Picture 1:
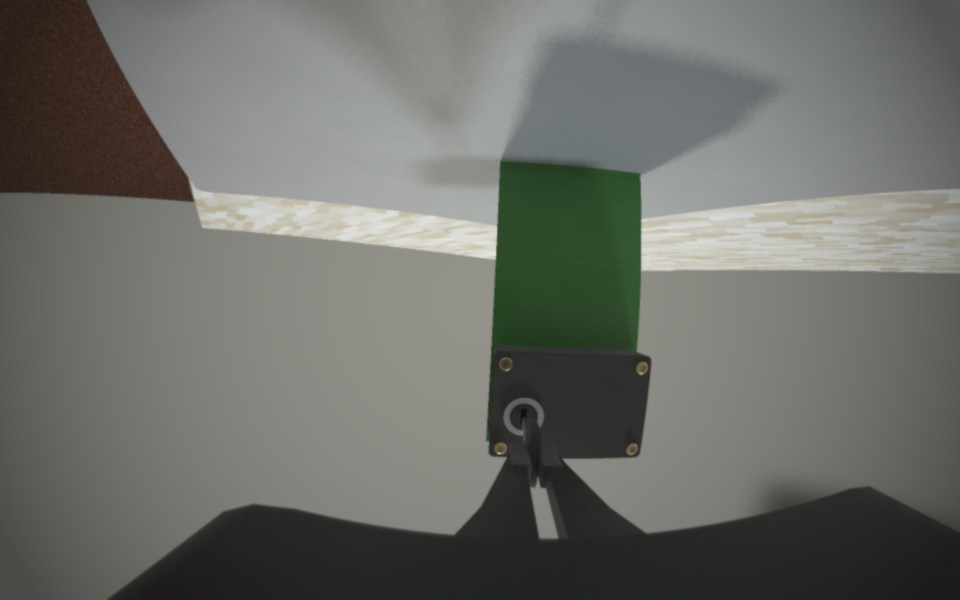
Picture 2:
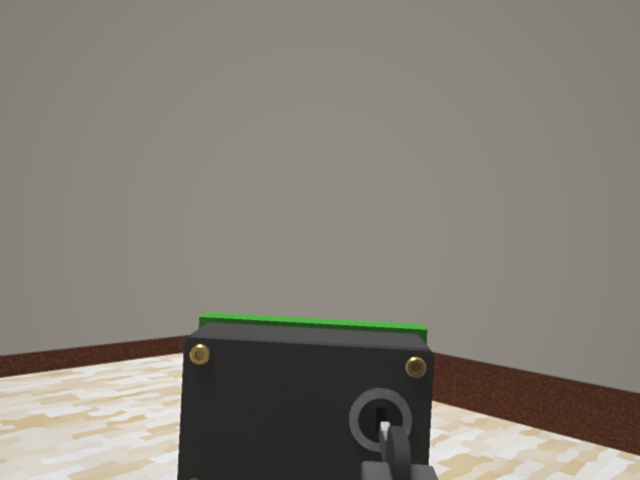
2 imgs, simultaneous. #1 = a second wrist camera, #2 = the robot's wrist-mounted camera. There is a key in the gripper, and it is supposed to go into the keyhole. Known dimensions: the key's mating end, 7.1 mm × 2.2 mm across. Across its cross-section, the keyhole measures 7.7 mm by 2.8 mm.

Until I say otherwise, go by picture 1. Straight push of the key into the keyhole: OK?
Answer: Yes. It's lined up and straight, so guide it straight in.
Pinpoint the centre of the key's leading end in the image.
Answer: [524, 423]
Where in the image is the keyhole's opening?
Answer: [523, 417]
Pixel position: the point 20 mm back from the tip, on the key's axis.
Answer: [528, 439]
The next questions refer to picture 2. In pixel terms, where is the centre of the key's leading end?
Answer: [383, 430]
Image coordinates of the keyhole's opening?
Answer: [380, 420]
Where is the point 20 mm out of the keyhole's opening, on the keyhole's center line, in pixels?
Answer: [386, 445]
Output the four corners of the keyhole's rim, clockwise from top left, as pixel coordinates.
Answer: [376, 407], [386, 407], [384, 434], [375, 433]
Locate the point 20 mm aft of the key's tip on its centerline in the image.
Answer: [390, 457]
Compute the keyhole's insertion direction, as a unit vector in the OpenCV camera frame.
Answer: [0.04, 0.00, 1.00]
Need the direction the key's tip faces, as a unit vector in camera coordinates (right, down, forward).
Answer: [0.04, 0.00, 1.00]
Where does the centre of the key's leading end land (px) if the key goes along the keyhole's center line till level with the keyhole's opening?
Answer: [381, 420]
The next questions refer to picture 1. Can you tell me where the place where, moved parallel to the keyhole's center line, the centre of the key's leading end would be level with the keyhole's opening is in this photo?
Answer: [523, 417]
